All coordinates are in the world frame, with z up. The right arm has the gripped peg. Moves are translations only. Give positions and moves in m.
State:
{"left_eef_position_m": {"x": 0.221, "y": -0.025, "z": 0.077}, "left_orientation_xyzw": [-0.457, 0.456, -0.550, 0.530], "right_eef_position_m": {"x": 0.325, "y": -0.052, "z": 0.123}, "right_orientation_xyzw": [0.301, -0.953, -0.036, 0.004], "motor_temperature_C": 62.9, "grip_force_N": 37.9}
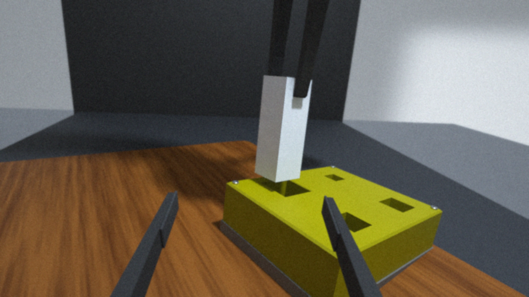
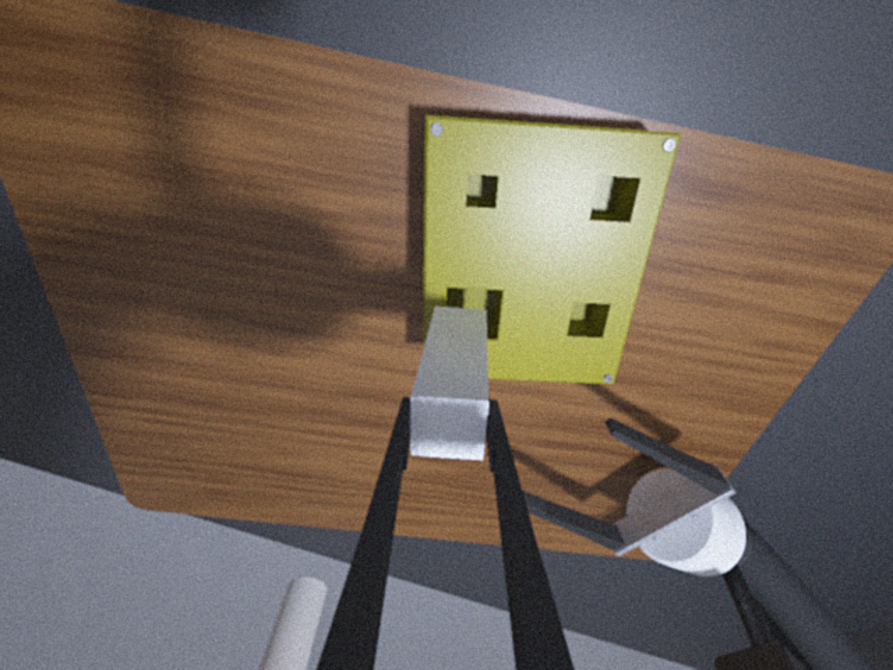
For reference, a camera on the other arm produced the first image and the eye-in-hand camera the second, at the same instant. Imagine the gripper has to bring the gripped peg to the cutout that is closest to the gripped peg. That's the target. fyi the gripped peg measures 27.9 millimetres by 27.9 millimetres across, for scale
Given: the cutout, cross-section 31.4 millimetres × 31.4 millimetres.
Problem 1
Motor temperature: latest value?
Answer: 62.9 C
